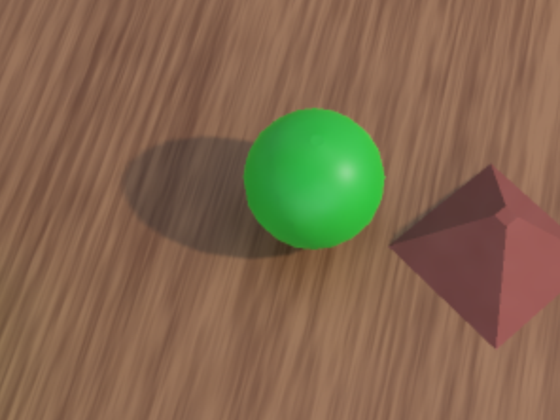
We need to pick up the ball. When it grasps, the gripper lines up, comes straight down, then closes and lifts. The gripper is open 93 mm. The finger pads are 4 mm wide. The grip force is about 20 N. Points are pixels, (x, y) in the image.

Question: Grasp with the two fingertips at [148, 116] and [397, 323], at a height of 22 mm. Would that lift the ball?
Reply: No
